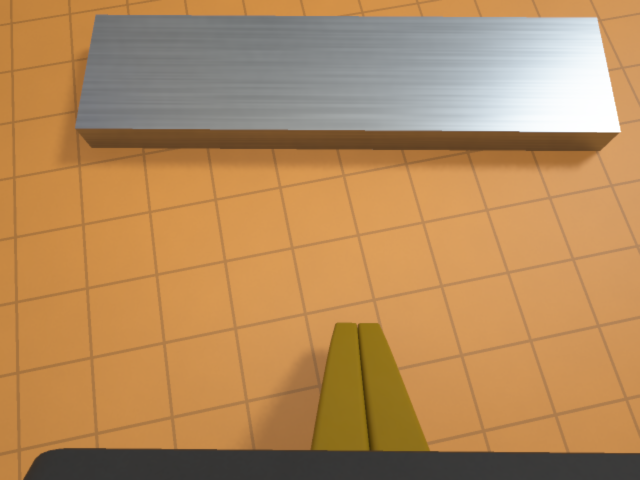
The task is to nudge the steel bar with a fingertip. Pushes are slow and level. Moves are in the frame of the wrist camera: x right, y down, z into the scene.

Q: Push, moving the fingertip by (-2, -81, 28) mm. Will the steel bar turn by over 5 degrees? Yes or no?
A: No

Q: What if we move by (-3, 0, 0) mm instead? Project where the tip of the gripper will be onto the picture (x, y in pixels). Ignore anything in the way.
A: (344, 335)

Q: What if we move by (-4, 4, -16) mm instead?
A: (346, 362)
